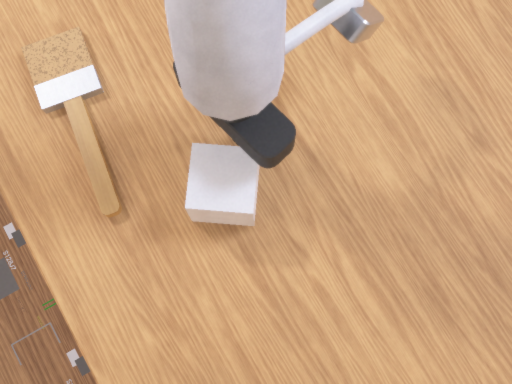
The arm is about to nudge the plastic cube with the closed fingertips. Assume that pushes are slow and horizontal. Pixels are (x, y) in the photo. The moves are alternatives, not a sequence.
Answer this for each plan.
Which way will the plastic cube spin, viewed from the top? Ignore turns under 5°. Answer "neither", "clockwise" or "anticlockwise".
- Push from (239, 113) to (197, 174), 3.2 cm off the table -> anticlockwise
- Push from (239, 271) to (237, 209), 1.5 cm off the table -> anticlockwise
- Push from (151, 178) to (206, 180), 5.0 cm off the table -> neither
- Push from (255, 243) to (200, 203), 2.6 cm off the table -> clockwise
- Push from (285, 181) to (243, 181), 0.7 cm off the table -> anticlockwise
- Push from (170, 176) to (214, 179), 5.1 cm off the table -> neither
